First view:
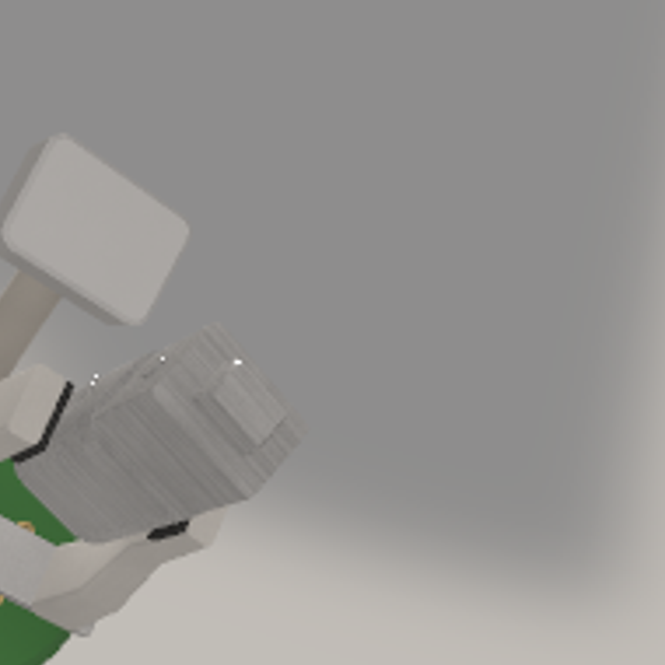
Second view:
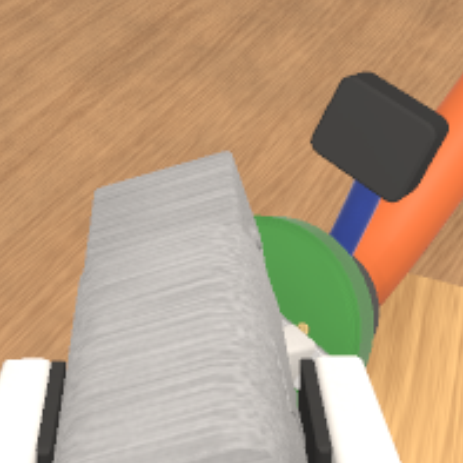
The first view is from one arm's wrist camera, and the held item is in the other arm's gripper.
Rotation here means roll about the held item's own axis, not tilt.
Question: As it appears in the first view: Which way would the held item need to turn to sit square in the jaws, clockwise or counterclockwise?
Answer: counterclockwise
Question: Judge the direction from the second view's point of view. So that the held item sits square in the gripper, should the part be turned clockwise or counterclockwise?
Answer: clockwise
